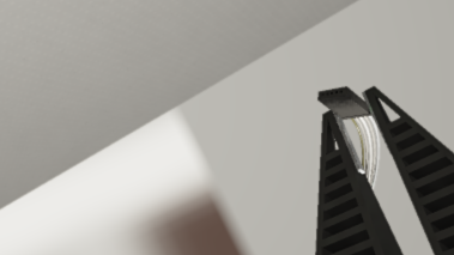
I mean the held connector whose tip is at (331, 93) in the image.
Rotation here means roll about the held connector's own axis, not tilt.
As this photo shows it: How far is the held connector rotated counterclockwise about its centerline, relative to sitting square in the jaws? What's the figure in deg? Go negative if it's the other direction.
-23.3

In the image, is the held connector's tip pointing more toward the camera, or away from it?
toward

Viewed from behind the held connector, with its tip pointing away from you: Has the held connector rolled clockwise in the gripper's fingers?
no
